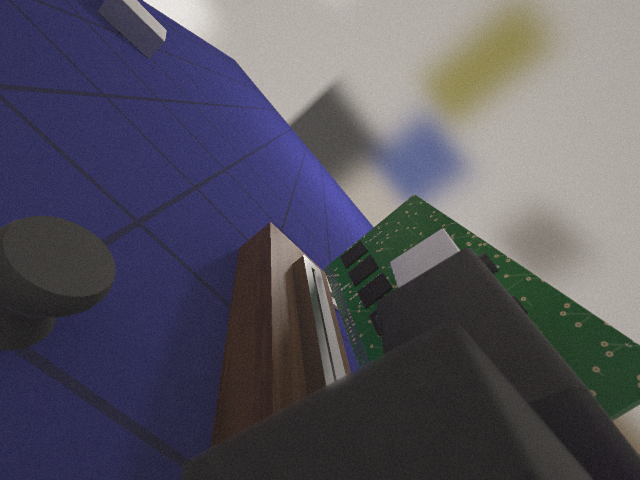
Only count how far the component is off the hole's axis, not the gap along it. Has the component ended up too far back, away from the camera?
Yes
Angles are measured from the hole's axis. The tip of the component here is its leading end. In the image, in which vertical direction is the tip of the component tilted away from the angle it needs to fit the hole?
Down
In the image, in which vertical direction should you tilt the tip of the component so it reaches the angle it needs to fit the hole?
Up
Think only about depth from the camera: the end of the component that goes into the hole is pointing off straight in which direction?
Toward the camera
